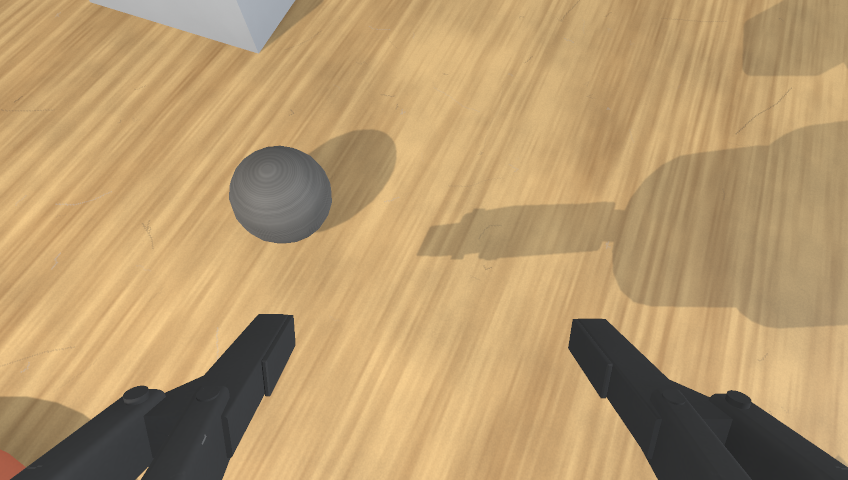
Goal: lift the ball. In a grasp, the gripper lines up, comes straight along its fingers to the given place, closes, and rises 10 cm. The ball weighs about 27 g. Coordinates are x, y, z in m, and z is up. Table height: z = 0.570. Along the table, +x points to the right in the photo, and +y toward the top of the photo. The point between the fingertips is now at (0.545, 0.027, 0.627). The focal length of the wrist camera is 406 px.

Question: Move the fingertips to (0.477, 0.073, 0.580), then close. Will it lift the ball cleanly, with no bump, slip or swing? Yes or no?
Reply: No

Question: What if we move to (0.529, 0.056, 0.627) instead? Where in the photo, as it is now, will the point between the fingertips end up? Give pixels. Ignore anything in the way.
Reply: (385, 248)

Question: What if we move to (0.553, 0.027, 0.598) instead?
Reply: (448, 344)

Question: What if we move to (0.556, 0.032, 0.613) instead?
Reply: (461, 324)

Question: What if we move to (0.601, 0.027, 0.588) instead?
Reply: (560, 348)

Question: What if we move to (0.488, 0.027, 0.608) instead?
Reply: (270, 339)

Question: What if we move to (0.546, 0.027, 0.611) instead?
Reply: (431, 339)
